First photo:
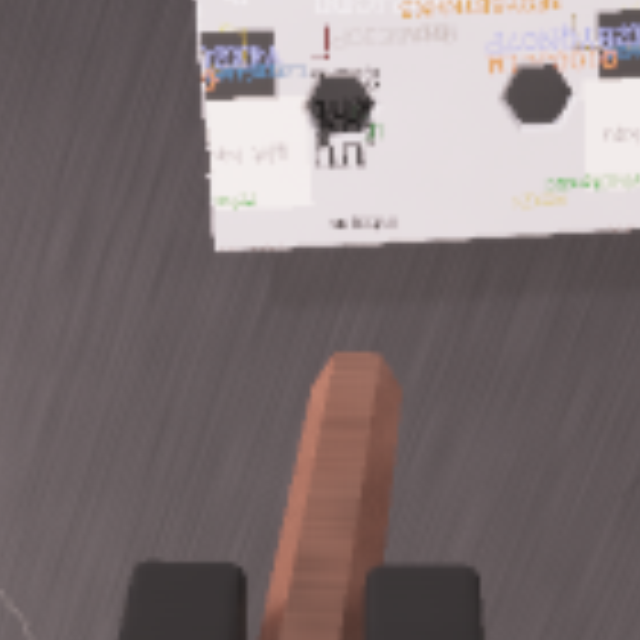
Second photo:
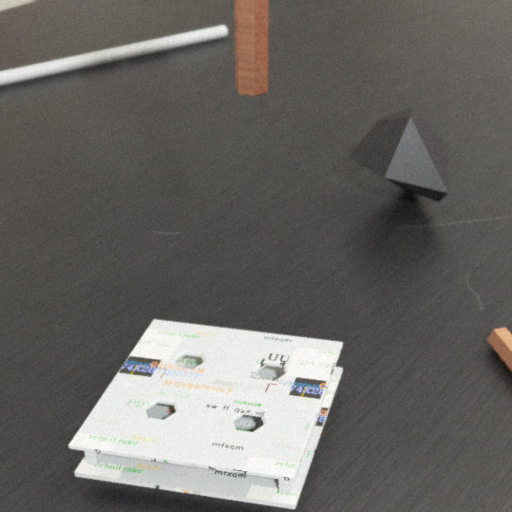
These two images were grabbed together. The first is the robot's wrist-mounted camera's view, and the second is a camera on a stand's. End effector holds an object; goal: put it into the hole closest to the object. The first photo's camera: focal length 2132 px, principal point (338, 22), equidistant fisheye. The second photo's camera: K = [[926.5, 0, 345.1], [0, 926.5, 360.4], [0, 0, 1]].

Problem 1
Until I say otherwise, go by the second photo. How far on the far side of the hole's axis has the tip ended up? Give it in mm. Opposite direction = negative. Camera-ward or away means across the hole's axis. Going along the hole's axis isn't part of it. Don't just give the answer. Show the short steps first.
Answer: The second photo: tip at (251, 91), hole at (271, 369)
The first photo: tip at (357, 386), hole at (340, 107)
Let g be the gap along the axis, d the offset away from the second photo's camera, and s the offset to the right in the second photo
s ≈ -1.4 mm
In the second photo it looks 67.3 mm out along the axis: 0.81 g + 0.59 d = 67.3
In the first photo it looks 25.0 mm out along the axis: 0.27 g + 0.88 d + 0.39 s = 25.0
Solving: g = 79.8 mm, d = 4.6 mm
Final answer: 4.6

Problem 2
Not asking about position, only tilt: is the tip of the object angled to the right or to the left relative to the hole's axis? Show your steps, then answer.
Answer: Tip at (251, 91)
20 mm back along its center line: (251, 5)
If it were straight, that would be at (247, 5)
The difference has a component of 4.2 px to the right
At about 4.39 px/mm, that's 4.2 / 4.39 = 1.0 mm
Its tail end leans asin(1.0 / 20) = 3° that way, so its tip points to the left
Final answer: left
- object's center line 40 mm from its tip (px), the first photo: (323, 599)
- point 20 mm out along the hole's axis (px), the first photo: (337, 153)
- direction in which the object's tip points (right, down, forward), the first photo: [0.07, -0.23, 0.97]
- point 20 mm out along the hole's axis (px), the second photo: (268, 311)
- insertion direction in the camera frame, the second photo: [-0.01, 0.81, 0.58]
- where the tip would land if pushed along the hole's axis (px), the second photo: (265, 360)
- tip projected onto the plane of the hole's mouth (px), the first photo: (364, 137)

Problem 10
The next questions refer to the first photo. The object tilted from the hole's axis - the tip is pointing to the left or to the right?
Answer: right

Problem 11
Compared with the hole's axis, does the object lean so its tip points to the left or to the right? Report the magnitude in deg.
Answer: right, 3 deg
